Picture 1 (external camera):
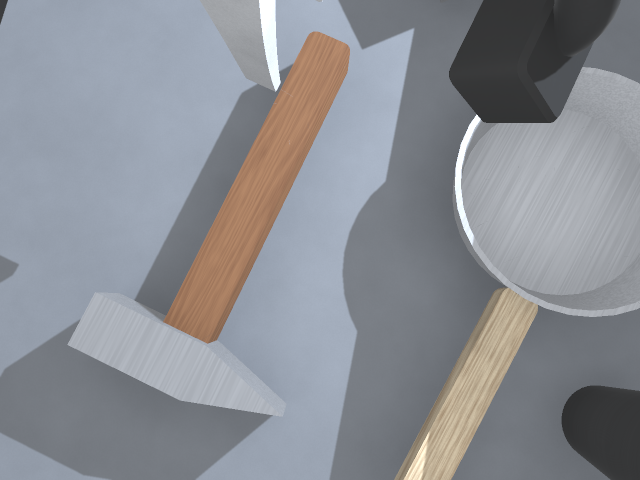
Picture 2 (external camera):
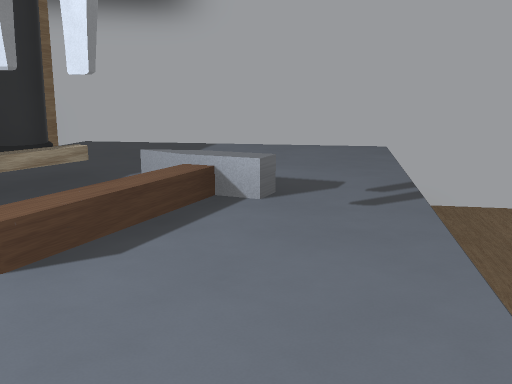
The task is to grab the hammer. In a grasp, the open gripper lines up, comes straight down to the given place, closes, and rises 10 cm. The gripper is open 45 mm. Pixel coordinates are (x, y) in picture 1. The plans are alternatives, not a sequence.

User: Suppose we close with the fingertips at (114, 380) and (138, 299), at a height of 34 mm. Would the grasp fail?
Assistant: Yes

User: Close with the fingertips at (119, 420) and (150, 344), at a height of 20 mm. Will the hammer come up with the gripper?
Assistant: No
